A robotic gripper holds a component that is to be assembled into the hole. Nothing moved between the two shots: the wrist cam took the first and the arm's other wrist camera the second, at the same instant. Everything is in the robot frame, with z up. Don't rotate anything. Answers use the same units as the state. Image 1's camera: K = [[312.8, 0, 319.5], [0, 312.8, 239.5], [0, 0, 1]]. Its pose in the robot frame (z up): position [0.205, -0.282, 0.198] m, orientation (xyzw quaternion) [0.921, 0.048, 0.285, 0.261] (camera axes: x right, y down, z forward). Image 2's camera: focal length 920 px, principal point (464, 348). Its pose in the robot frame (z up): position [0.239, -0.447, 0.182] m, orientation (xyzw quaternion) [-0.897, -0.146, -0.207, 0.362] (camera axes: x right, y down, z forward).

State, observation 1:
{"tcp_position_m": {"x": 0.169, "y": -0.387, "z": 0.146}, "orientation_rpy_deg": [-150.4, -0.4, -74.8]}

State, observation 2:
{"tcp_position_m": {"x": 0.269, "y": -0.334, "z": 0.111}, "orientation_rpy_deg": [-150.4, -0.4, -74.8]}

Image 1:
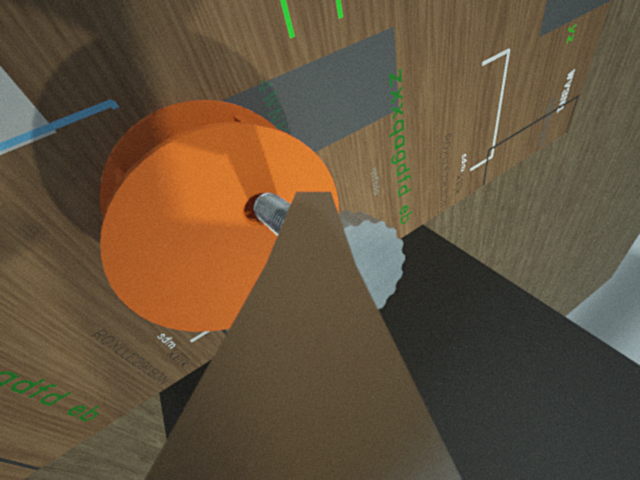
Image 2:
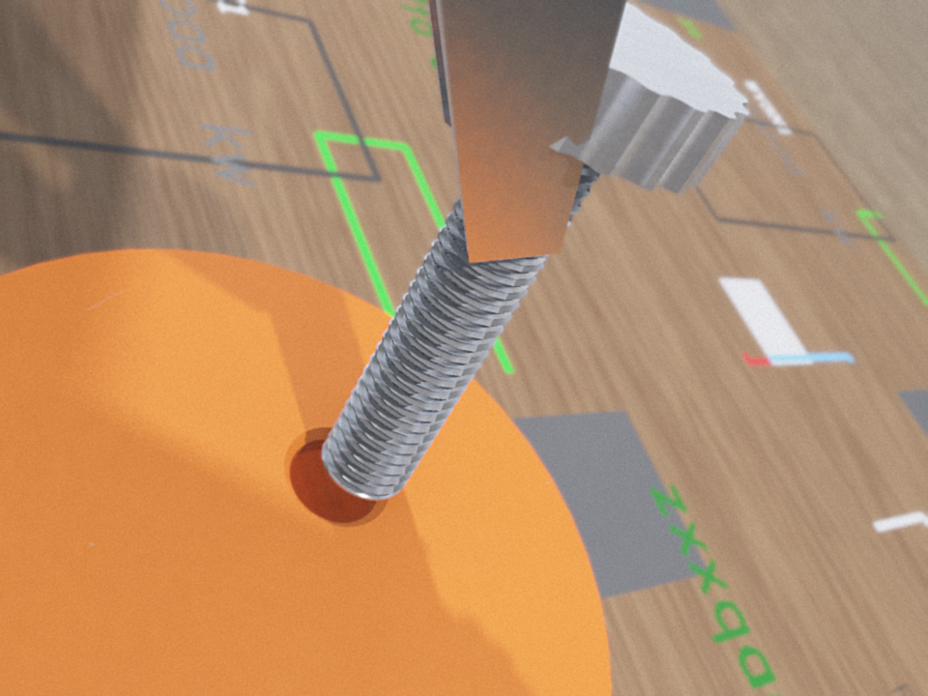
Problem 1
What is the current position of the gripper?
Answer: {"x": 0.269, "y": -0.334, "z": 0.111}
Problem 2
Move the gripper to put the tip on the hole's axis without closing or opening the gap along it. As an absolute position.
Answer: {"x": 0.266, "y": -0.337, "z": 0.111}
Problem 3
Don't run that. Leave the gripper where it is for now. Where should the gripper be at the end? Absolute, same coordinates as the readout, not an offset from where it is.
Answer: {"x": 0.269, "y": -0.334, "z": 0.111}
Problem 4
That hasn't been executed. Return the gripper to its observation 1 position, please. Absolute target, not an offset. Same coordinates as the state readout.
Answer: {"x": 0.169, "y": -0.387, "z": 0.146}
